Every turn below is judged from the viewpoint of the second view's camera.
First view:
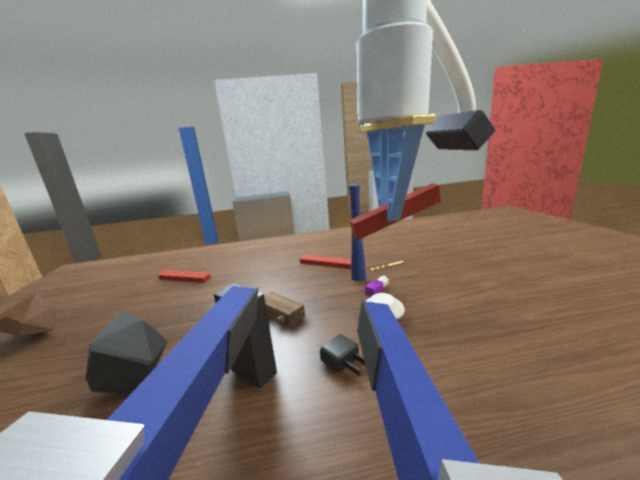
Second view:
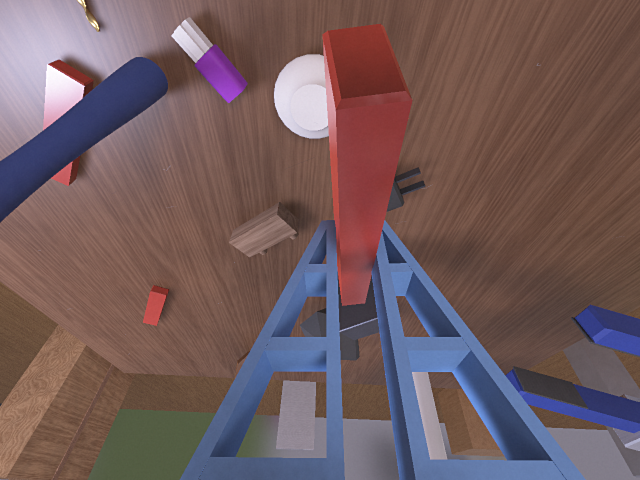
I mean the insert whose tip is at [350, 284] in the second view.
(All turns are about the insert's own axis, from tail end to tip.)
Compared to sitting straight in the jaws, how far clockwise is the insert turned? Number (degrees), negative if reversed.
-5.4
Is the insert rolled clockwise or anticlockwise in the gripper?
anticlockwise
